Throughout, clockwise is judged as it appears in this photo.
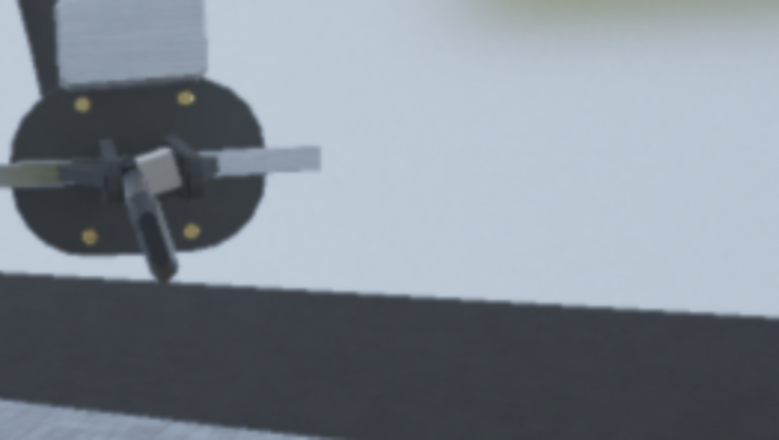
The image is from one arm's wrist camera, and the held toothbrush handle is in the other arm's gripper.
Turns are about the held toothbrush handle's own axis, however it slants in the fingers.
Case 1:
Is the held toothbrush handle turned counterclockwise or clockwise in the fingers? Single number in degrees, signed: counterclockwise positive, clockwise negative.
16
